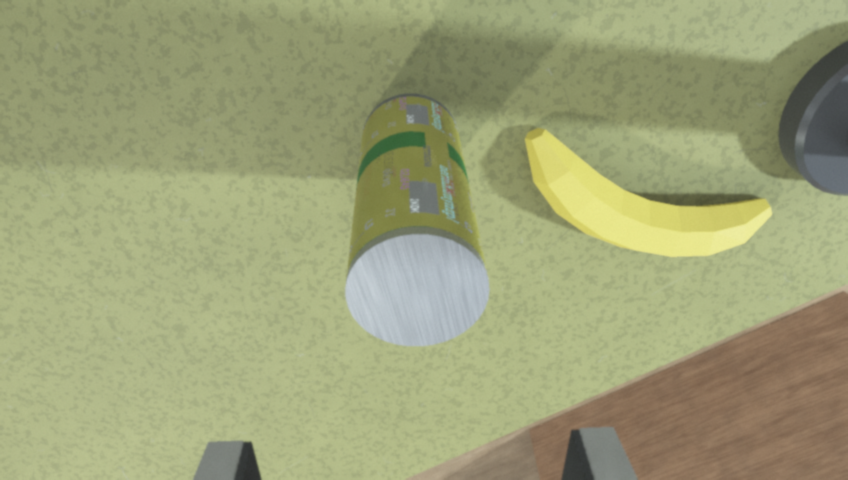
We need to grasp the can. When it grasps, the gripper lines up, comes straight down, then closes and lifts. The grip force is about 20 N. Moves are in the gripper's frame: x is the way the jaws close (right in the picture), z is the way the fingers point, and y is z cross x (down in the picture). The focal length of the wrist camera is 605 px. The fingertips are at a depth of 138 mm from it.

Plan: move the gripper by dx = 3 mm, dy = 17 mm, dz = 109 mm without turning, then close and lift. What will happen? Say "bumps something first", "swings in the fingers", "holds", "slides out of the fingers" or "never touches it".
holds

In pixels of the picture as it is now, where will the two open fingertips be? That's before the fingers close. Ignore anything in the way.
(327, 254) and (503, 249)

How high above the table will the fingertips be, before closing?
113 mm
